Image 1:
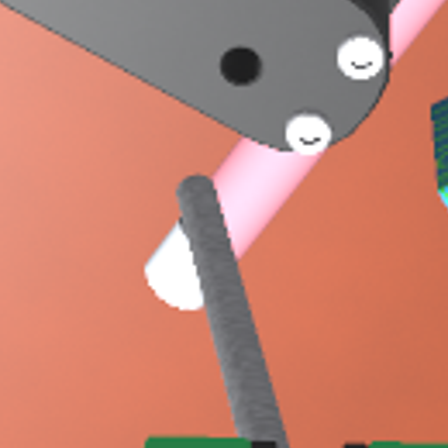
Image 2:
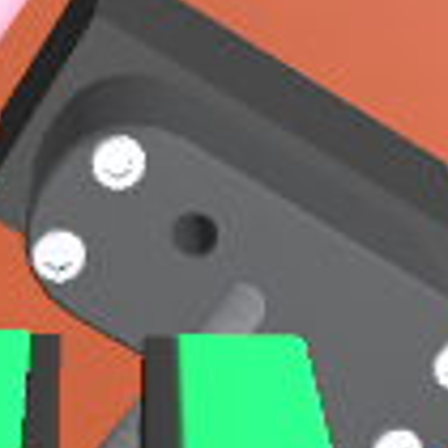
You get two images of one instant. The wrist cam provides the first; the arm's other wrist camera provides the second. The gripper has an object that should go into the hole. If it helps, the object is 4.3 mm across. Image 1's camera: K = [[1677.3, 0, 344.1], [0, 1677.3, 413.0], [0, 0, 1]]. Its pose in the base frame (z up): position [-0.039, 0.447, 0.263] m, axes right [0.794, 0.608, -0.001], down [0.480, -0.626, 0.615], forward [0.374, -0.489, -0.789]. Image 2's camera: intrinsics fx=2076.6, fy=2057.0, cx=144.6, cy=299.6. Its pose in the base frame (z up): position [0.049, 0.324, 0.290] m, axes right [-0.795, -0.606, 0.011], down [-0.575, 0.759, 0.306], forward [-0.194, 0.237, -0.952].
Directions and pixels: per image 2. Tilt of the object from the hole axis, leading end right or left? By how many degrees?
right, 12°
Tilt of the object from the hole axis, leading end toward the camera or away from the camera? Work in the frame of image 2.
away
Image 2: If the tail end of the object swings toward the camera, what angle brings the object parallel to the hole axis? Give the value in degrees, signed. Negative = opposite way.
-7
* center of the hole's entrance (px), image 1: (241, 66)
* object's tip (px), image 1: (195, 190)
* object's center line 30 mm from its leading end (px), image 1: (244, 372)
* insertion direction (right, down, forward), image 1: [0.00, -0.61, 0.79]
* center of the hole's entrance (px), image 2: (193, 236)
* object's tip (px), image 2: (242, 305)
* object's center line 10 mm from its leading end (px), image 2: (224, 330)
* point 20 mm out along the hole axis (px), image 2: (200, 293)
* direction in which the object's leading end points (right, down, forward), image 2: [0.21, -0.22, 0.95]
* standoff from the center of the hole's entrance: 0.027 m
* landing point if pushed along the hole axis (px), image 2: (228, 226)
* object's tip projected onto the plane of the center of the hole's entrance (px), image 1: (211, 74)
